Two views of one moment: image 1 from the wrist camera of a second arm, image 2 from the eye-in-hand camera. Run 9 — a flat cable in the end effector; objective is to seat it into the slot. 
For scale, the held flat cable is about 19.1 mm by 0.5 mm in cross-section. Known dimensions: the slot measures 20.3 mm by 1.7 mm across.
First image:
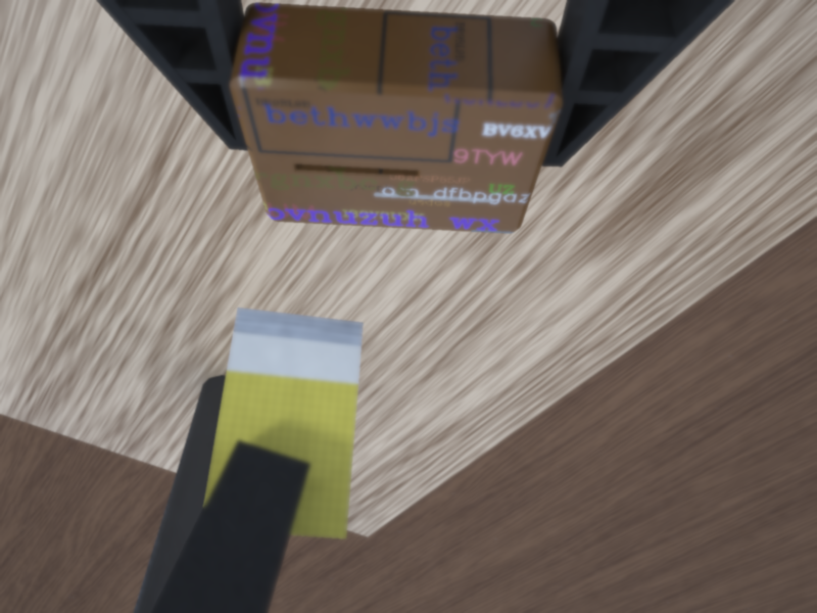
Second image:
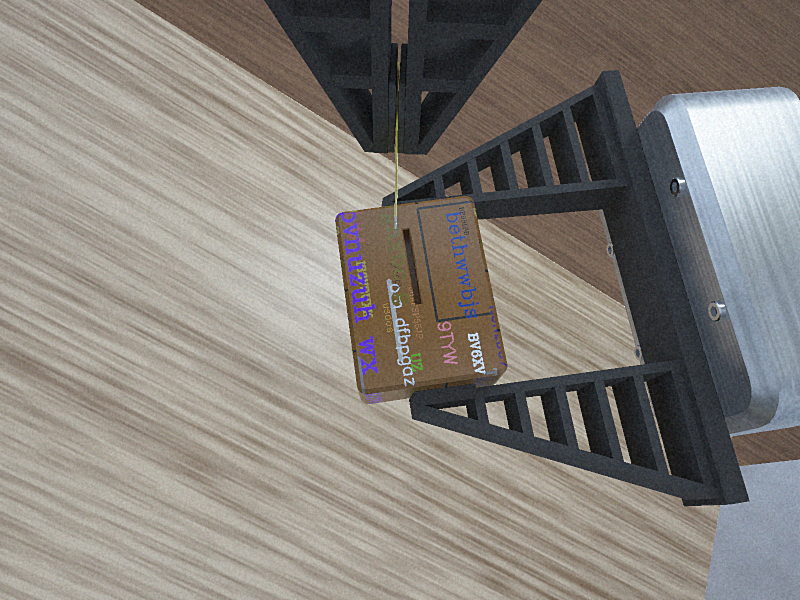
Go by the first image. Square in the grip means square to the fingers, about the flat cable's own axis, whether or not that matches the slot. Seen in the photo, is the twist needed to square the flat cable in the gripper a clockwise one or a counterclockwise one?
It's a clockwise twist.

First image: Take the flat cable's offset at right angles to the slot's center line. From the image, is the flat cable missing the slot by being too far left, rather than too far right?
Yes

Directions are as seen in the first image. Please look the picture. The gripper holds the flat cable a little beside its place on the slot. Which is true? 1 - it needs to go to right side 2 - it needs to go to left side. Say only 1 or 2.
1

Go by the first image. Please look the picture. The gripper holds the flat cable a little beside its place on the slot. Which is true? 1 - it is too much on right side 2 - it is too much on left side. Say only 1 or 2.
2

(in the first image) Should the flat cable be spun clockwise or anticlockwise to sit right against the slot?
anticlockwise

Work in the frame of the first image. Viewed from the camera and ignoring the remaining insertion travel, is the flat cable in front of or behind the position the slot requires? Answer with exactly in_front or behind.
behind

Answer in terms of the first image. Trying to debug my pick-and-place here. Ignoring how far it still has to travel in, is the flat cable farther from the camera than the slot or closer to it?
Farther

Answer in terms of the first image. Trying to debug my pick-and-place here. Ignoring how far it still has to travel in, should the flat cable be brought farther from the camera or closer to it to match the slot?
Closer
